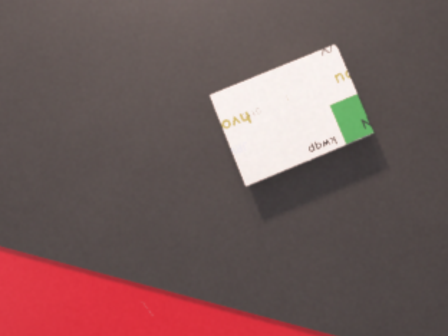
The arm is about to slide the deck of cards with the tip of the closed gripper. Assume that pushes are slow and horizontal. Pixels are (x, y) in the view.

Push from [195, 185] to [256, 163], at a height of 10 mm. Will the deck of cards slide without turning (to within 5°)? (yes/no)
no
